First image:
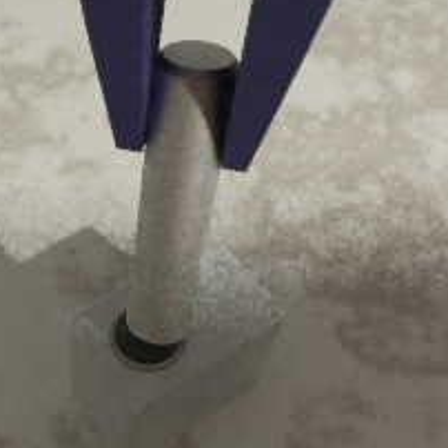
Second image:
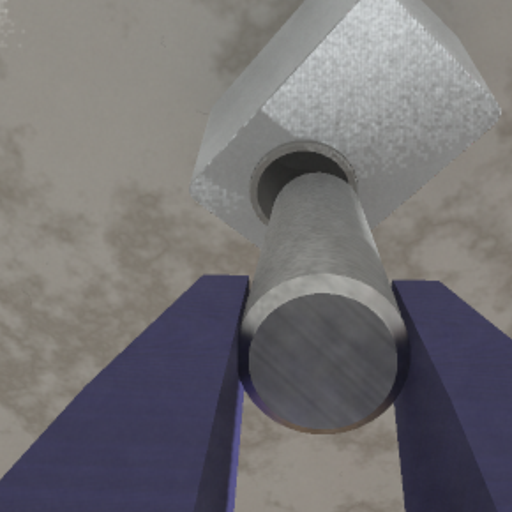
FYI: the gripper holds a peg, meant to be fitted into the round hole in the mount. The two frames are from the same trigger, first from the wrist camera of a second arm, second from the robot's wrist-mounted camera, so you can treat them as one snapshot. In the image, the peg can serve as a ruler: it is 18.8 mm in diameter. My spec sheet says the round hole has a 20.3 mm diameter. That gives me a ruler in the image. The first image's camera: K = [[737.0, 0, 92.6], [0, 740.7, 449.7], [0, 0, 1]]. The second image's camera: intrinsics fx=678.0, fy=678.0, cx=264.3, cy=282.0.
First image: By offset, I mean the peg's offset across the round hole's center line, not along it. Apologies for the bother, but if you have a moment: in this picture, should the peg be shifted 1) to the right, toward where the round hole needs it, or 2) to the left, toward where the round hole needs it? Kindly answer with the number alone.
2

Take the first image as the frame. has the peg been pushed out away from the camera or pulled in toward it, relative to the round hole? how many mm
pulled in toward the camera, 1.5 mm

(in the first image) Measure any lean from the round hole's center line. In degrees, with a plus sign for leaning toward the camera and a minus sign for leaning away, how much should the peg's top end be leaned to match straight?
+19°
